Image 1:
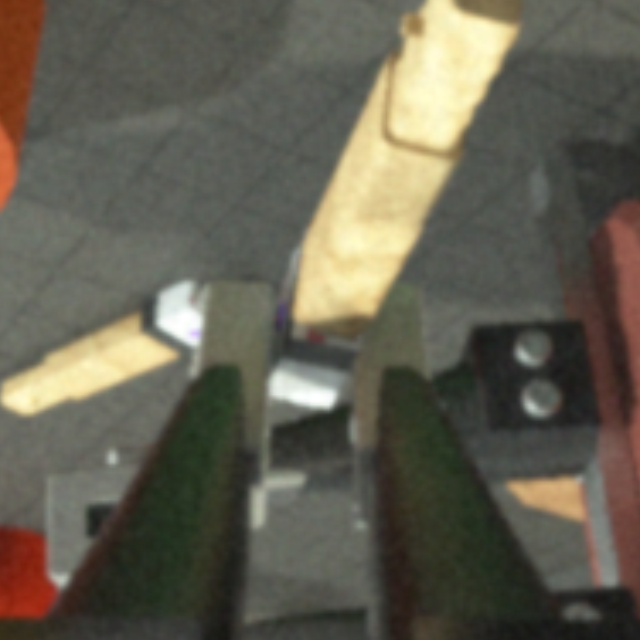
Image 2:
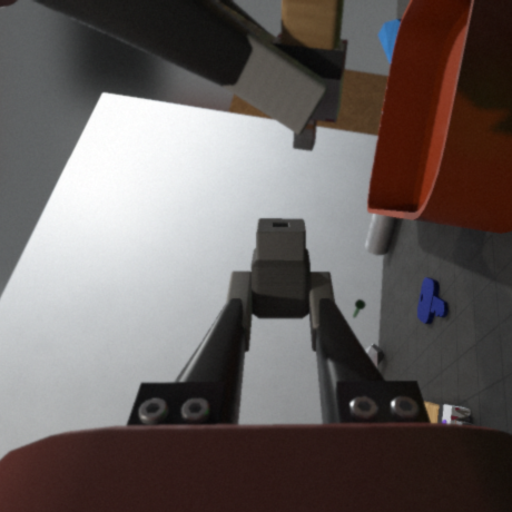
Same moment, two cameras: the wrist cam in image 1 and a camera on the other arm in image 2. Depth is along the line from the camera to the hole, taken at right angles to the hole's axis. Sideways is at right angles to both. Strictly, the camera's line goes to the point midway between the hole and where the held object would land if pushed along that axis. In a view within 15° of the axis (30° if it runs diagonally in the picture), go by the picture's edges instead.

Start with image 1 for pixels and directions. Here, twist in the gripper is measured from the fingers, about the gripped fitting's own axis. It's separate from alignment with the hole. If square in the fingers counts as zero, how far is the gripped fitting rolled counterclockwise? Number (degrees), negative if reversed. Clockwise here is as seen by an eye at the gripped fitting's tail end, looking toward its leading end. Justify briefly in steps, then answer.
Across its leading end, its midline runs from (269, 371) to (308, 379)
Square in the fingers, that would run from (269, 373) to (308, 377)
So it's rolled about 6° clockwise
=> -6
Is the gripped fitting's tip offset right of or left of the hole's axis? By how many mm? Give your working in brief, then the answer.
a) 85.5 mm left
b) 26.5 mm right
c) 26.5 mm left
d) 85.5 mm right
Leading end at (289, 375), hole at (104, 517)
Gap along the axis ≈ 25.6 mm
Pushed straight in, it lands at (316, 453)
Its miss has a component of 215.0 px right
Scale that way ≈ 8.1 px/mm
Offset = 215.0 / 8.1 = 26.5 mm
=> b
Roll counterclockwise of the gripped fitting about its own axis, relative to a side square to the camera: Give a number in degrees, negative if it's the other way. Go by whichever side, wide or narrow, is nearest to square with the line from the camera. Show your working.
Across its leading end, its midline runs from (269, 371) to (308, 379)
Square to the camera, that would run from (271, 366) to (306, 384)
So it's rolled about 16° counterclockwise
=> 16
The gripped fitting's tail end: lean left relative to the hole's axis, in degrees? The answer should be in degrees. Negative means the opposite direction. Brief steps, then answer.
Leading end at (289, 375)
50 mm back along its center line: (424, 105)
If it were straight, that would be at (201, 124)
The difference has a component of 202.5 px right
At about 12.68 px/mm, that's 202.5 / 12.68 = 16.0 mm
Its tail end leans asin(16.0 / 50) = 19° that way, so its leading end points left
=> -19
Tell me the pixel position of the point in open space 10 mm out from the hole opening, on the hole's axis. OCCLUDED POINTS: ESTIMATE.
(82, 493)
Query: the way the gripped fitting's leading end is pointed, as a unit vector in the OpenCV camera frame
[-0.27, 0.46, 0.85]
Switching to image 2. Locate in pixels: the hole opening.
(281, 224)
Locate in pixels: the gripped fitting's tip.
(304, 145)
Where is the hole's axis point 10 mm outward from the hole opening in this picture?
(281, 190)
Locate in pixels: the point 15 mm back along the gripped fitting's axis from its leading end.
(308, 73)
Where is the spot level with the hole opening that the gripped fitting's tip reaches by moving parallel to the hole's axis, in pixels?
(301, 257)
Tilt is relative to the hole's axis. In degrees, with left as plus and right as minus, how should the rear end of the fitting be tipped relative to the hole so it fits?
+2°
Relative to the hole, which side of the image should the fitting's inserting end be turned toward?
Right
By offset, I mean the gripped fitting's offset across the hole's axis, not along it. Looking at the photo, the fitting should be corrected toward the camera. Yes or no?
No
